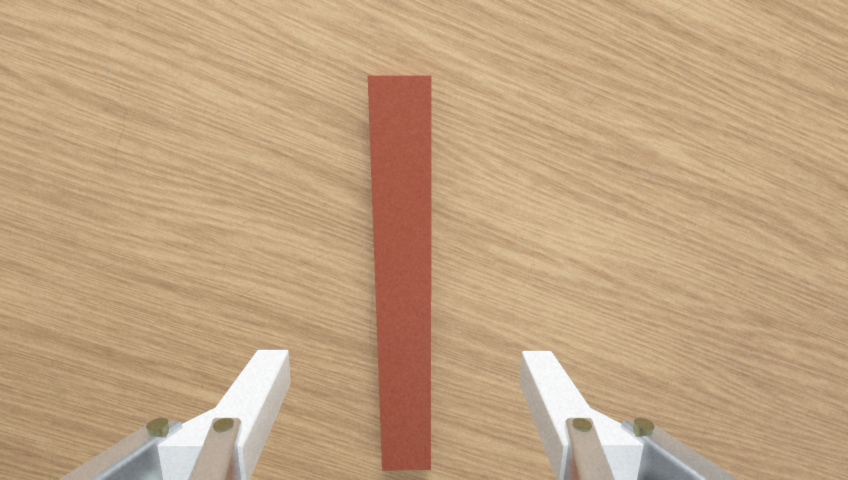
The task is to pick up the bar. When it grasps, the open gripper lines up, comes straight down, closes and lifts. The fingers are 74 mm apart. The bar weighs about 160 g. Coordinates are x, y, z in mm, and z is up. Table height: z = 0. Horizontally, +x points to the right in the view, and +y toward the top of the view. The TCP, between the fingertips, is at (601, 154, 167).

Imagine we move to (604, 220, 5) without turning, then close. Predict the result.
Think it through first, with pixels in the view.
Open fingertips: (350, 125) and (471, 128)
Their height above the table: 5 mm
Way in: clear.
The fingers overlap it by 13 mm from their tips.
Width at the pads: 35 mm
Once gripped, the pads press on it head-on.
Weight: about 160 g
Center of mass: (403, 293), 108 mm horizontally from the middle of where it's gripped
The pads can hold that.
Answer: It's held firmly, and lifts cleanly.

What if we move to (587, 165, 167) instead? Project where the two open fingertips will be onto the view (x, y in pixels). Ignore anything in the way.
(239, 336) and (476, 337)

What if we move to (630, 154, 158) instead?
(380, 351) and (596, 352)
